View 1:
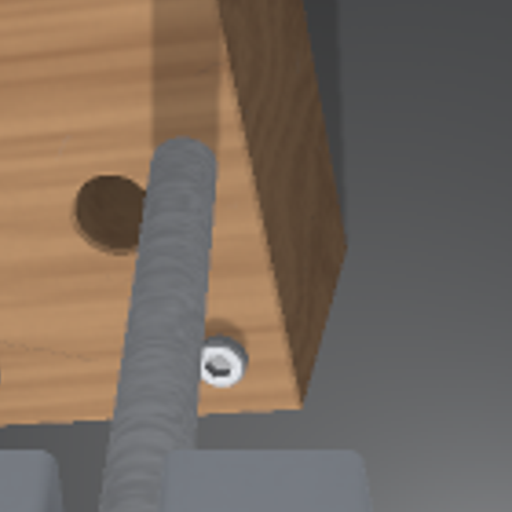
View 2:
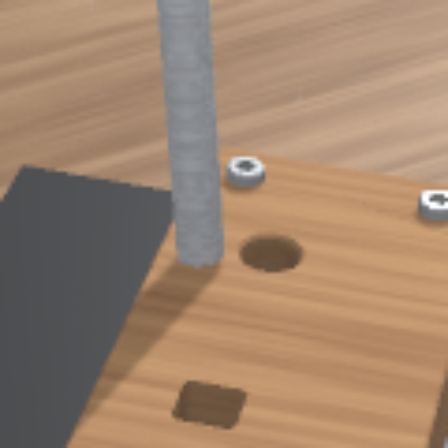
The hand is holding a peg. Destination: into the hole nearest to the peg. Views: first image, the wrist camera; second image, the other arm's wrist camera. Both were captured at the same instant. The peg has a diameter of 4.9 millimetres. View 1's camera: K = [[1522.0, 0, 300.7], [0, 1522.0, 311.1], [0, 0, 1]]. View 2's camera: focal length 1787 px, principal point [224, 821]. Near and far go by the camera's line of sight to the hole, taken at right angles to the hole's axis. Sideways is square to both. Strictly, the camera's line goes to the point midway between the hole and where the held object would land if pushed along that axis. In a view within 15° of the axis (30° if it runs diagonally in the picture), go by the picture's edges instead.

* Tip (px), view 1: [184, 166]
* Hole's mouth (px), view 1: [113, 214]
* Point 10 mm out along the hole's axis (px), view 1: [76, 280]
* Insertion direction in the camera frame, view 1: [0.16, -0.51, 0.84]
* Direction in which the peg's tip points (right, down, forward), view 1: [0.00, -0.61, 0.79]
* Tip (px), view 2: [200, 255]
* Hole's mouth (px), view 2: [270, 252]
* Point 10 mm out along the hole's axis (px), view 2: [277, 163]
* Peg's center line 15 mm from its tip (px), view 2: [190, 107]
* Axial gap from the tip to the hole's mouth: 0.6 mm
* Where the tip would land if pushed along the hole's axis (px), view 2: [200, 261]
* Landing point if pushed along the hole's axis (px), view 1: [186, 162]

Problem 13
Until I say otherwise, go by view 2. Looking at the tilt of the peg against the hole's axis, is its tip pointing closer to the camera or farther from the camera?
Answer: Closer

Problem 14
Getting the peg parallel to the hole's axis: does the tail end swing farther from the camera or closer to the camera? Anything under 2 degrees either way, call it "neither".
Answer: Closer

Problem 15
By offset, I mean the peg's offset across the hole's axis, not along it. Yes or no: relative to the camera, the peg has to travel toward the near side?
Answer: No

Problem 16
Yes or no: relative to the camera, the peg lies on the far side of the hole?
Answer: No

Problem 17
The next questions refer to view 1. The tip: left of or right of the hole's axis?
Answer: Right

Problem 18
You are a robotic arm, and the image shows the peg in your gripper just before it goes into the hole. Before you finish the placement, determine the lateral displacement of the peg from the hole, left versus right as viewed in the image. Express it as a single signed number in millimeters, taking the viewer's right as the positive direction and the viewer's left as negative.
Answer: +2.8 mm
